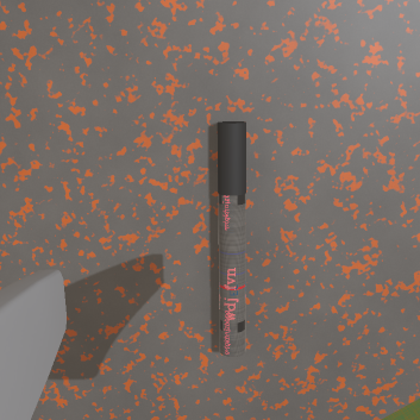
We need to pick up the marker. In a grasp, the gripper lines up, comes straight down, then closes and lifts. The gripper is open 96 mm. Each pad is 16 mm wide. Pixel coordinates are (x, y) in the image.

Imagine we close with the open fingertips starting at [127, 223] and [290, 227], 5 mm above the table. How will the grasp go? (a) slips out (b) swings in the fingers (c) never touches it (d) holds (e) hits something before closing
d
